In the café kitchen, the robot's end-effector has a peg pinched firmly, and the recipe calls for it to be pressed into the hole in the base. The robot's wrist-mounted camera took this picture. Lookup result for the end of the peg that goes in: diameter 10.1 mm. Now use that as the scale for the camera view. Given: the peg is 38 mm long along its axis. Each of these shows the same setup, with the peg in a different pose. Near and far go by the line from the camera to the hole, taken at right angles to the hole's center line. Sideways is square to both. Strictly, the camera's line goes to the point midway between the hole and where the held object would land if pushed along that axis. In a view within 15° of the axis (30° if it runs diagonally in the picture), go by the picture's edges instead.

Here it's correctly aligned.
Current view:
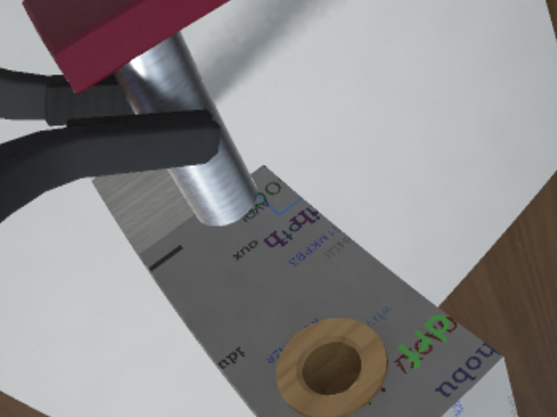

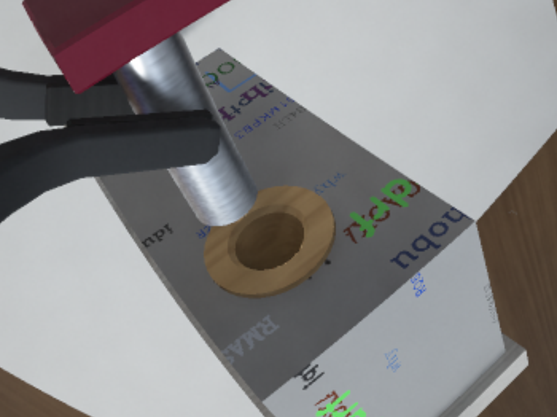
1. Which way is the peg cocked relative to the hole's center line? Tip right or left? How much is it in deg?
0 deg
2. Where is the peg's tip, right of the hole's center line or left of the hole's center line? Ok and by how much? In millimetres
left, 3 mm
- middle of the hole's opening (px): [267, 236]
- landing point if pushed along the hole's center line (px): [262, 260]
